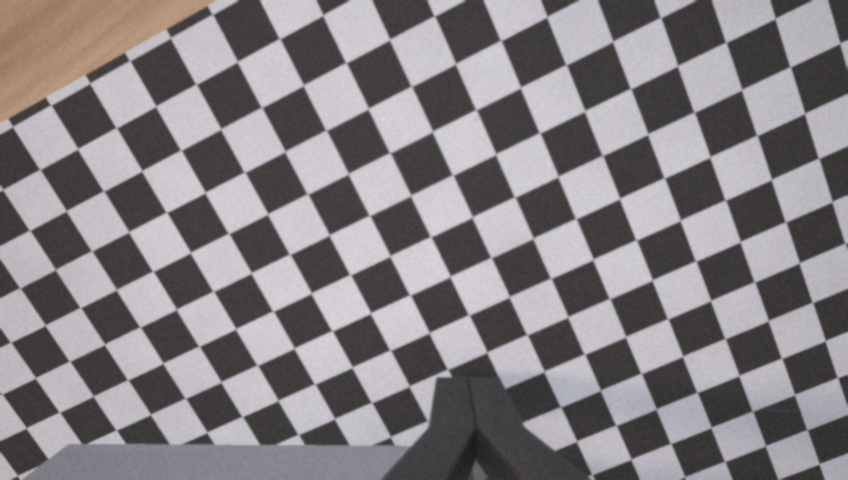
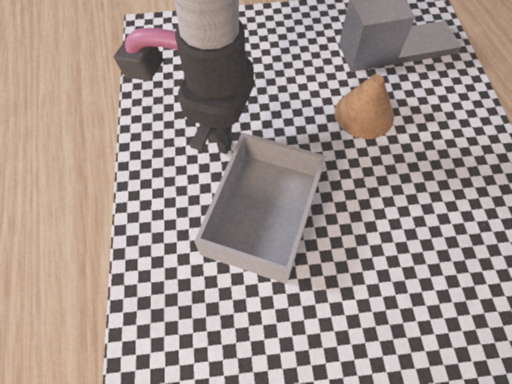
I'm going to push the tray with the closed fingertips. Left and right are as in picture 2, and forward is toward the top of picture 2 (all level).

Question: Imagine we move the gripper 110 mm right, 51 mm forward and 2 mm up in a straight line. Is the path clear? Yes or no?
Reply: No
